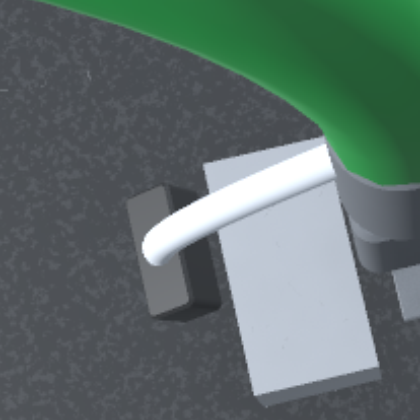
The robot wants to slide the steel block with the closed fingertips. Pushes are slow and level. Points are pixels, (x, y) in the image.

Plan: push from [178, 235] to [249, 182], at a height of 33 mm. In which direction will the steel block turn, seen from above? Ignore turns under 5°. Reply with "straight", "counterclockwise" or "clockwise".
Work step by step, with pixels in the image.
In the image, it goes mostly right.
The center of mass is at [294, 273]. Projected to the push's height, it's at [291, 266].
The push's line passes above the center of mass.
Pushing right, above the center of mass, turns it clockwise.
Answer: clockwise
